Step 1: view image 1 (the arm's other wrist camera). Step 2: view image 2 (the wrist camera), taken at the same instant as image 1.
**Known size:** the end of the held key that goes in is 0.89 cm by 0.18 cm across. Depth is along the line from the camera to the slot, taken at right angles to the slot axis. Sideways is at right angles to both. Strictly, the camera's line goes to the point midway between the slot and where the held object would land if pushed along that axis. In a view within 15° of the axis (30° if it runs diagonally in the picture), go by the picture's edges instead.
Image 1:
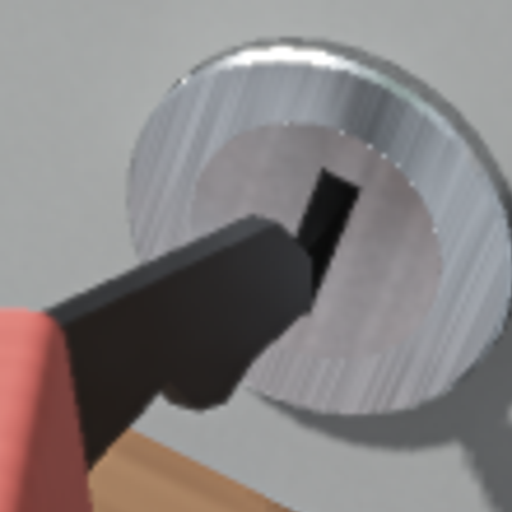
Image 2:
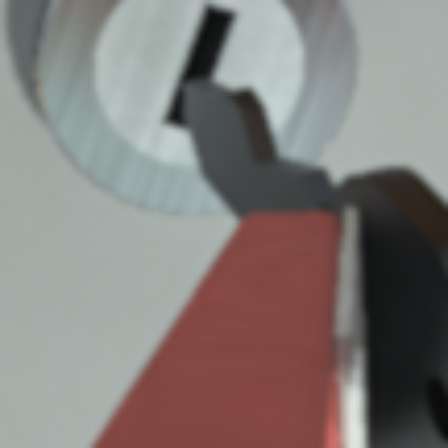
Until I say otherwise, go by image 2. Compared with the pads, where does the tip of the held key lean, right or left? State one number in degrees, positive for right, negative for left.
-25.9
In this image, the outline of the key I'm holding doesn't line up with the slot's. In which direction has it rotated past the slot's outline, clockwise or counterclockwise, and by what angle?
Counterclockwise, 22.5°.
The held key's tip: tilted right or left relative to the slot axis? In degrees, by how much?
12.0° left
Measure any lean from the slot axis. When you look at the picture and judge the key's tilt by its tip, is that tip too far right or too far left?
The tip is too far left.
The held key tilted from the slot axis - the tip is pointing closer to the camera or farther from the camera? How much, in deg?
10.8° closer
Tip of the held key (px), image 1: [298, 278]
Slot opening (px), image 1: [315, 243]
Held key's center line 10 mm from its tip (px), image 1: [184, 336]
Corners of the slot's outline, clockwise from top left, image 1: [322, 167], [362, 187], [308, 316], [270, 297]
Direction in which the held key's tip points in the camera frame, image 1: [0.45, -0.36, 0.82]
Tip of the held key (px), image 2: [196, 98]
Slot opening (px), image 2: [199, 68]
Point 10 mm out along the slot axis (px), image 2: [218, 117]
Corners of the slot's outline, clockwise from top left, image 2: [205, 1], [238, 11], [193, 133], [161, 123]
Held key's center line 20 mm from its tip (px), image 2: [315, 233]
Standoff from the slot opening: 5 mm
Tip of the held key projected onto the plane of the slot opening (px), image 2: [187, 74]
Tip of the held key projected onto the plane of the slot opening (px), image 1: [329, 238]
